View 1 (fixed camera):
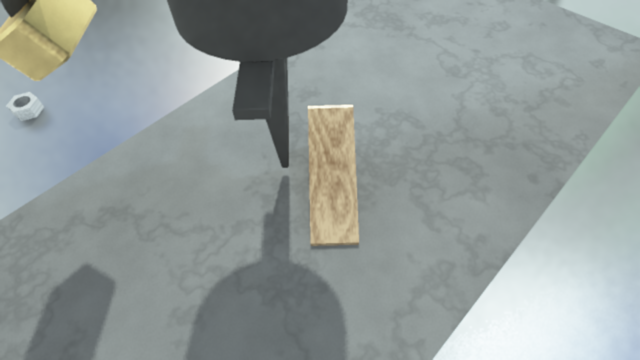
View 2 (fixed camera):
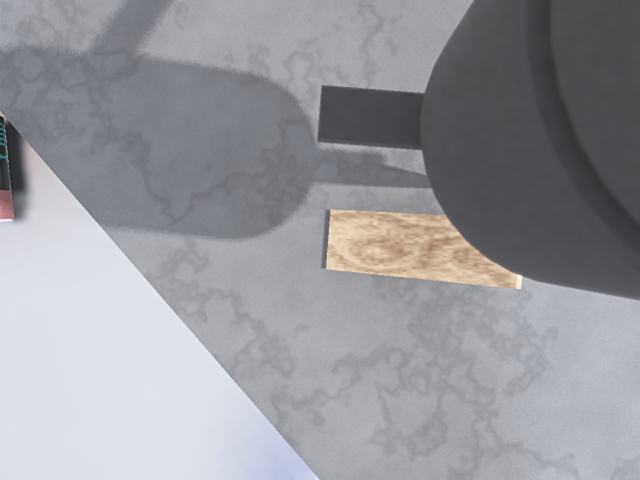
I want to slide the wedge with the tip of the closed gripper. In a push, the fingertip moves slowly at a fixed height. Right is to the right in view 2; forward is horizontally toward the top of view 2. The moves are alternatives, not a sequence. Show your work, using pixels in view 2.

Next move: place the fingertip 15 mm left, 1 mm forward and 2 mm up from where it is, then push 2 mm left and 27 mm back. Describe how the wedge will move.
Center of mass: (440, 248)
Path: (423, 181) to (419, 238)
Looking along the push, its line passes 10 mm right of the center of mass.
Pushing on the right turns it counterclockwise.
Answer: It slides, and turns counterclockwise by about 15° (seen from above).

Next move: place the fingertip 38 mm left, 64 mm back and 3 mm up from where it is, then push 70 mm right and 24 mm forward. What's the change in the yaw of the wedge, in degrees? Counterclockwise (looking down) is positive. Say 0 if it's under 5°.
Center of mass: (440, 248)
Path: (374, 318) to (523, 268)
Looking along the push, its line passes 22 mm right of the center of mass.
Pushing on the right turns it counterclockwise.
Answer: 13

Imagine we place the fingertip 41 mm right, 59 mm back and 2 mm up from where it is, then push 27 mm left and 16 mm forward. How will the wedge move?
Center of mass: (440, 248)
Path: (540, 308) to (482, 273)
The line of the push goes through the center of mass.
That leaves almost no lever to turn it.
Answer: It slides along with almost no turn.

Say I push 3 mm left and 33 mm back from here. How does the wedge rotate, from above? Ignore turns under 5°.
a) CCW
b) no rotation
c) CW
Center of mass: (440, 248)
Path: (453, 183) to (447, 253)
Looking along the push, its line passes 5 mm left of the center of mass.
Pushing on the left turns it clockwise.
Answer: c
